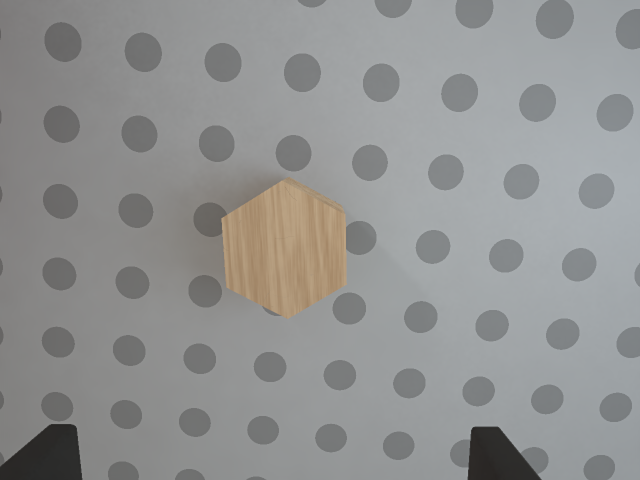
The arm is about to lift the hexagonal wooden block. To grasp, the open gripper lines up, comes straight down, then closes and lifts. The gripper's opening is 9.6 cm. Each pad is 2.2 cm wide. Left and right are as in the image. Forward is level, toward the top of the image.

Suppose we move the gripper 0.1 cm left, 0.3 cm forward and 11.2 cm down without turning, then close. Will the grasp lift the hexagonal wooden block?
No
